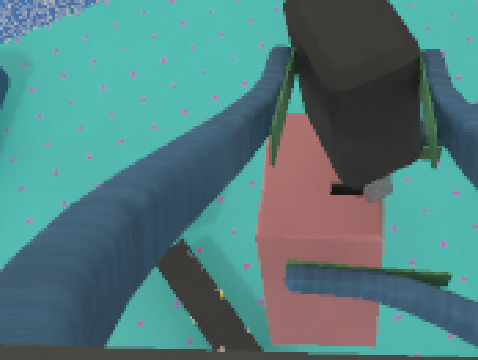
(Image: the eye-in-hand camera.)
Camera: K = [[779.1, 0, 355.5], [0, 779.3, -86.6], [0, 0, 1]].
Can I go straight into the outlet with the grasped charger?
No. Tilt the grasped charger's rear end 5° right, pivoting on its tip. Turn it 26° clockwise, as seen from its rear end. Move the grasped charger 5.0 mm left and 2.8 mm to the far side. Then push it straight in.
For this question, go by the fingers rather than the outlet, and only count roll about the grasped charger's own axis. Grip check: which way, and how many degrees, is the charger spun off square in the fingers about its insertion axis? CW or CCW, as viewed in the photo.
CCW 26°
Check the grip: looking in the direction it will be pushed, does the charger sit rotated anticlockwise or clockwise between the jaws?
It sits rotated anticlockwise between the jaws.
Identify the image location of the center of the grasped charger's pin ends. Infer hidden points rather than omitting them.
(368, 175)
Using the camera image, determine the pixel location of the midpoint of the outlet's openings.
(347, 165)
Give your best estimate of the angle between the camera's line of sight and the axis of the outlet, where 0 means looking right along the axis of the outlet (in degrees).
32°
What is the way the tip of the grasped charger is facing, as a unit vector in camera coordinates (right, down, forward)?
[0.08, 0.74, 0.66]
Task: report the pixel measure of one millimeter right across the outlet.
4.1
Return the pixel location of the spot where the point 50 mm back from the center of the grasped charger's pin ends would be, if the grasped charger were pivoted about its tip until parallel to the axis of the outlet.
(373, 39)
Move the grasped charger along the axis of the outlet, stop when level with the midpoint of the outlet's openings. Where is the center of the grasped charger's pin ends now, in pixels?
(368, 176)
